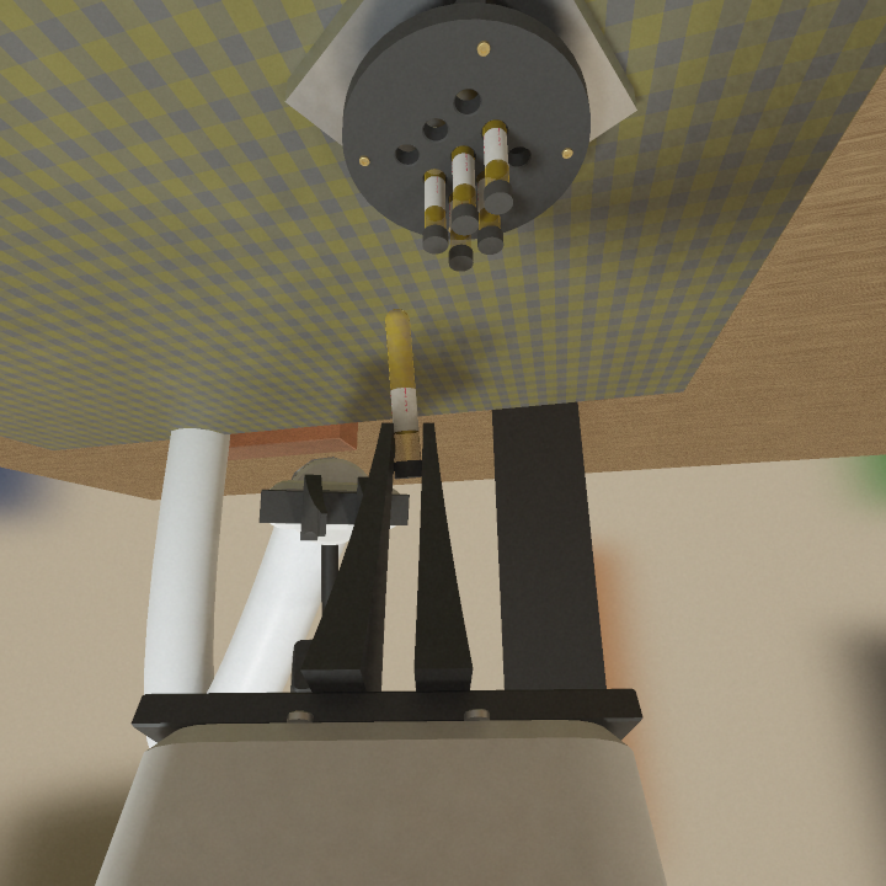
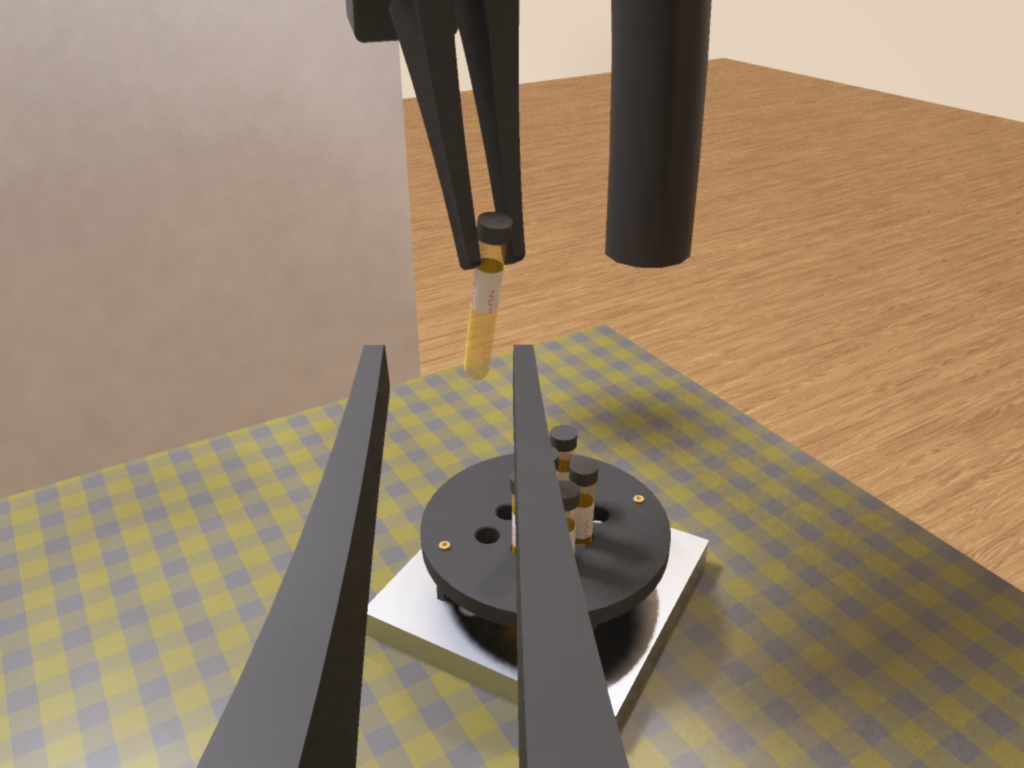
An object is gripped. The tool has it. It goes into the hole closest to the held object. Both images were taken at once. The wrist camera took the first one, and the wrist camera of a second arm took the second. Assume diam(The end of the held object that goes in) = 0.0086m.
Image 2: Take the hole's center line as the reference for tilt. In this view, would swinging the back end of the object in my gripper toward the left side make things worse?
No
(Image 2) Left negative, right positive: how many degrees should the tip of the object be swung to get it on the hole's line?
7°
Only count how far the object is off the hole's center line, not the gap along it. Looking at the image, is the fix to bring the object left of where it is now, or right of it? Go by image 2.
The fix is to bring it right.
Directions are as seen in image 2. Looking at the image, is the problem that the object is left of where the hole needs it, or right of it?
It's left of it.
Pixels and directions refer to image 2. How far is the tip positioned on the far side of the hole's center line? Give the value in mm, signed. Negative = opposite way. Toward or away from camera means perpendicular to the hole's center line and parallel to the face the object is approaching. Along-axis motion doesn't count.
-1
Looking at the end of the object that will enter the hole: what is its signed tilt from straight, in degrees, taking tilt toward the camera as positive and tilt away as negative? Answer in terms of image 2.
-9°
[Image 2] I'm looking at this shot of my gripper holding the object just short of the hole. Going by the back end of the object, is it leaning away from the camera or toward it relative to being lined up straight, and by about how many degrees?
Toward the camera, 9°
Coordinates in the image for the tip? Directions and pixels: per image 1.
[396, 309]
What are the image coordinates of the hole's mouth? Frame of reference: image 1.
[407, 155]
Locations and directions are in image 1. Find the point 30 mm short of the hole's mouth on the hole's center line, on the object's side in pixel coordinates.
[406, 218]
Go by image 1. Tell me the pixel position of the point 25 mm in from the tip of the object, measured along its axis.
[402, 378]
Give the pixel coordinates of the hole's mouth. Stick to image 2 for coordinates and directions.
[487, 534]
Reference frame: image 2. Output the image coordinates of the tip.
[475, 376]
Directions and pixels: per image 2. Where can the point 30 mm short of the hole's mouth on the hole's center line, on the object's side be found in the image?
[486, 470]
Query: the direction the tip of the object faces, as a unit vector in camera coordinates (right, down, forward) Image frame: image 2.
[-0.12, 0.77, 0.63]
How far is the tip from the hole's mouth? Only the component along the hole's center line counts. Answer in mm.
70 mm
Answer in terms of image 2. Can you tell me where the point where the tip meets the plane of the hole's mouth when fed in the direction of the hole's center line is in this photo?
[479, 536]
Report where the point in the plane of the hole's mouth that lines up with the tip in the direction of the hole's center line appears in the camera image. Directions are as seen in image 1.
[399, 155]
